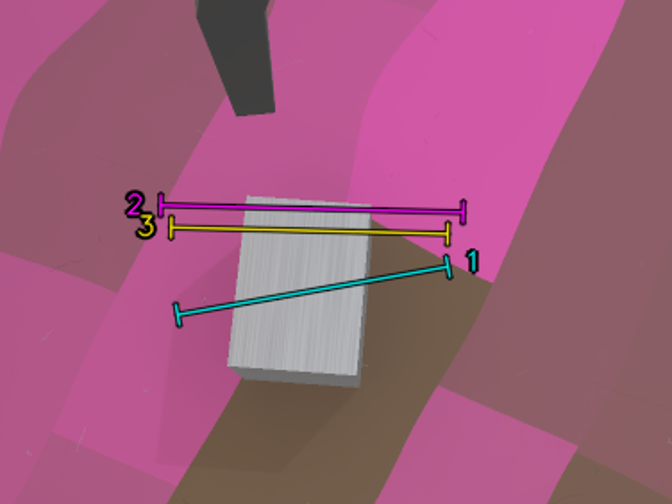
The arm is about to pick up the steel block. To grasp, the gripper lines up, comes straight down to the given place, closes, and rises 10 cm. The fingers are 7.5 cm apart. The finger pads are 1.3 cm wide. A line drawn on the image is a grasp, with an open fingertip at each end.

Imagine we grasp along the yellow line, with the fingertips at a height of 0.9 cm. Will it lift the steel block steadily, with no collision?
Yes.
